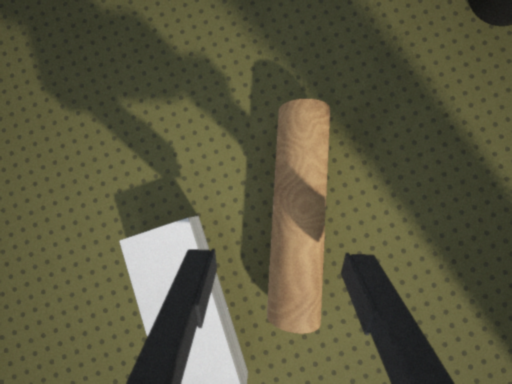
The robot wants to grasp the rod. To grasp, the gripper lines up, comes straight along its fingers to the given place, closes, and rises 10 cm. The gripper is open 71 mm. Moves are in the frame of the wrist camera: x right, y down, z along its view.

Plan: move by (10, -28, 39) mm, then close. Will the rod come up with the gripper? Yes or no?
Yes

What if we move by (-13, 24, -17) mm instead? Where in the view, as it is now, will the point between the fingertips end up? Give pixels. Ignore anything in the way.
(256, 320)

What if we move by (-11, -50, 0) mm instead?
(260, 172)
